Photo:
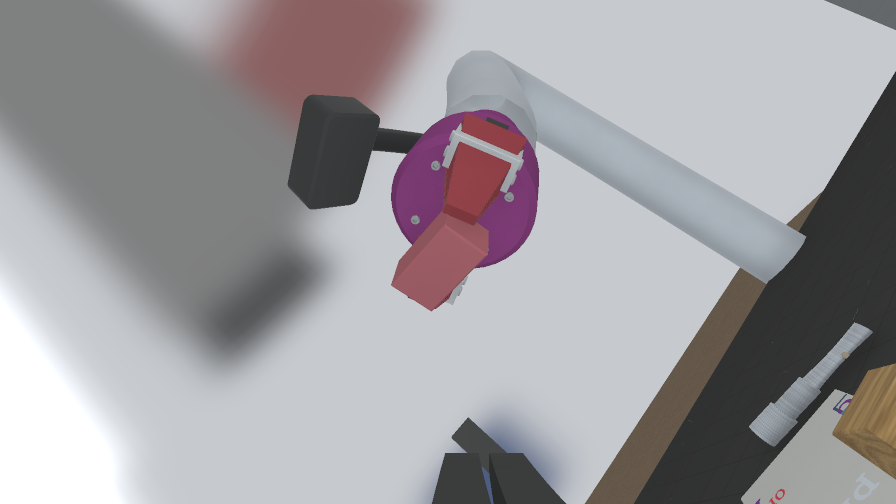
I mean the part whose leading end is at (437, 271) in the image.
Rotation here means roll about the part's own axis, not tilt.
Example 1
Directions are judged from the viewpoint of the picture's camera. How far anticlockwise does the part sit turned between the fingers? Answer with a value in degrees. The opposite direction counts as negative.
-17
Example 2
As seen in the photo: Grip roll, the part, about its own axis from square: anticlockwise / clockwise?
Clockwise
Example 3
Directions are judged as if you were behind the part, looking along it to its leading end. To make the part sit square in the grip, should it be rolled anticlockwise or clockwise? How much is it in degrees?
17° clockwise
